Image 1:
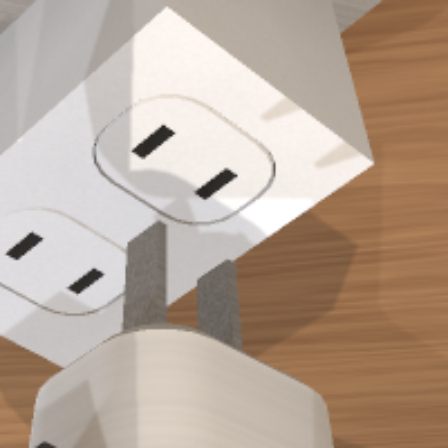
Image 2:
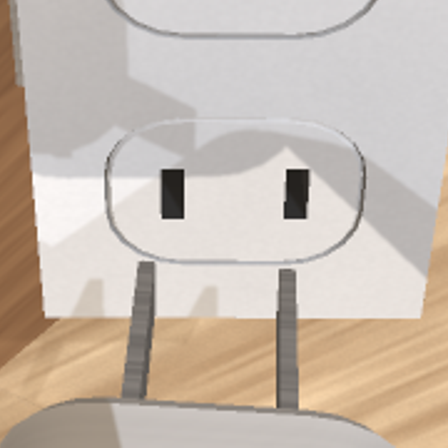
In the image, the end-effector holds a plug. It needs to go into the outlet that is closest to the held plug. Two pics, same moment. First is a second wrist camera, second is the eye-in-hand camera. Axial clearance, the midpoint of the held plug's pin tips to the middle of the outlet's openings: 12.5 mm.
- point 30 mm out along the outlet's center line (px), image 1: [179, 367]
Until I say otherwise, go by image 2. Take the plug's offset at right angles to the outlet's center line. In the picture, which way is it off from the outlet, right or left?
left
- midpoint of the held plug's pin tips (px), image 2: [216, 285]
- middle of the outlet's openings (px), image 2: [234, 194]
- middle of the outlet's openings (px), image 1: [184, 163]
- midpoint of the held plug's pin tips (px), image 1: [182, 250]
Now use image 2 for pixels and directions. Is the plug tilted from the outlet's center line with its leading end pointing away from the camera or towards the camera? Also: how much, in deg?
1° away
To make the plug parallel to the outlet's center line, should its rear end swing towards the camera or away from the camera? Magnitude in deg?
1° away
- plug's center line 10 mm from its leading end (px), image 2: [211, 389]
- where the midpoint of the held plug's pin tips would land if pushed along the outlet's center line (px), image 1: [184, 178]
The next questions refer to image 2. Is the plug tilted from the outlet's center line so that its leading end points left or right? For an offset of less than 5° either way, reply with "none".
none
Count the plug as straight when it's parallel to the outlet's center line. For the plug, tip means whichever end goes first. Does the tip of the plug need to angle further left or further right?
Further left
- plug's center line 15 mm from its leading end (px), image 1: [183, 365]
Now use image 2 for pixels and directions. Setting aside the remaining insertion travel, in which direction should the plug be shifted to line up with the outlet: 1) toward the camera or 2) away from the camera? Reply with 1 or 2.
2
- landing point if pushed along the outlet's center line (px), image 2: [215, 177]
